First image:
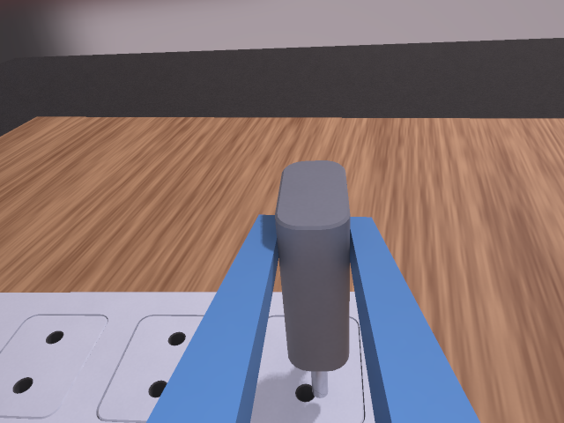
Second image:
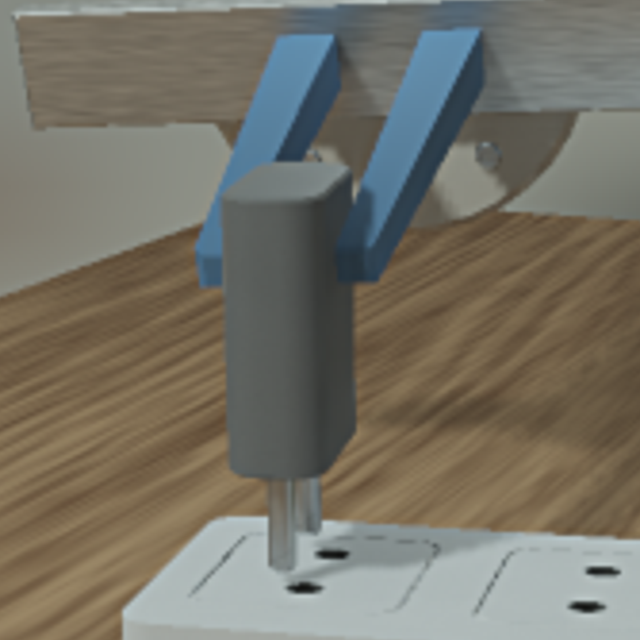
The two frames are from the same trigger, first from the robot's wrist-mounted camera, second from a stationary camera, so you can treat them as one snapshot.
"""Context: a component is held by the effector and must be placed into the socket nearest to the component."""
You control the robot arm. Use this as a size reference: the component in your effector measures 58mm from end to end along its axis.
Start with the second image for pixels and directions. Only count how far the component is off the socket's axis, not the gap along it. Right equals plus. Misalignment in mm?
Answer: -3.6 mm
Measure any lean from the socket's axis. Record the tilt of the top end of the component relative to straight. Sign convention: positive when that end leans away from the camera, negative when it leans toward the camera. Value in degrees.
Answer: -2°
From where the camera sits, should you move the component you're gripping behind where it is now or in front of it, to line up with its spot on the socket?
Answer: In front
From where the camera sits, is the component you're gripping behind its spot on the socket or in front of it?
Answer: Behind
